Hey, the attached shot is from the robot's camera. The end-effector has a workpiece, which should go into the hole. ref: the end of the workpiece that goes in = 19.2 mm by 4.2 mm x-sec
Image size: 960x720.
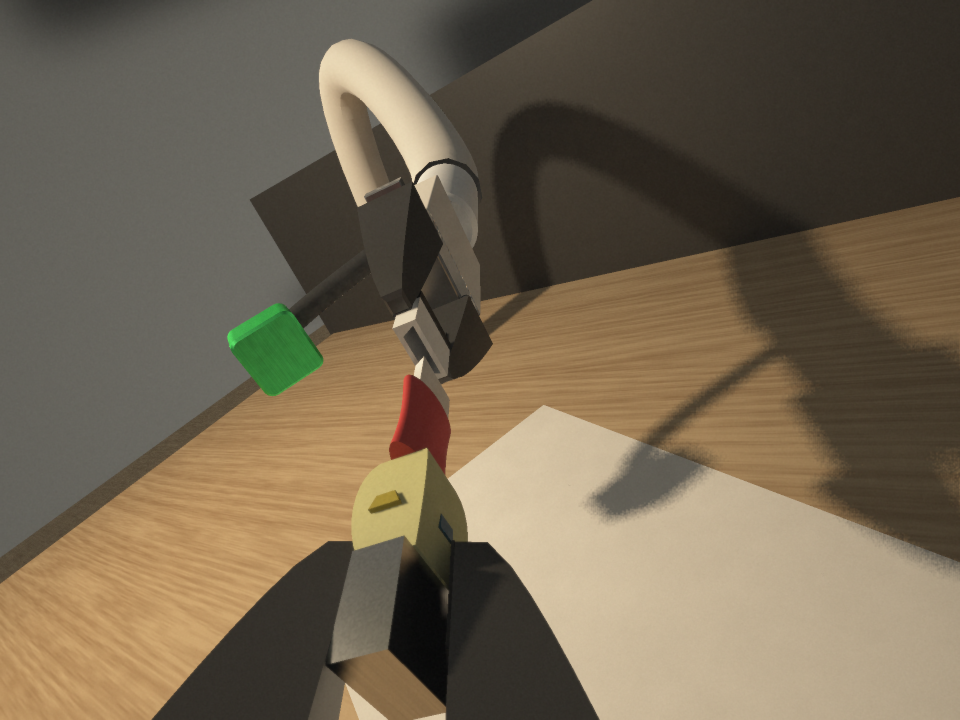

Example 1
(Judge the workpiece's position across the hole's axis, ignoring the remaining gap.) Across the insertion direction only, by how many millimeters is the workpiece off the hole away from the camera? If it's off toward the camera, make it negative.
+7 mm

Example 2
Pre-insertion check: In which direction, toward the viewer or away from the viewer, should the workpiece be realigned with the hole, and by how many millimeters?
Toward the viewer, 7 mm

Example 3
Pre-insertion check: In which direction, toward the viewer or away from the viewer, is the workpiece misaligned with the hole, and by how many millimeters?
Away from the viewer, 7 mm

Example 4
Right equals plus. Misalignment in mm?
5 mm

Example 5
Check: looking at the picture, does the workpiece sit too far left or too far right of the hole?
Too far right

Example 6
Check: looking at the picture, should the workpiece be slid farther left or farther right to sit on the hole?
Farther left
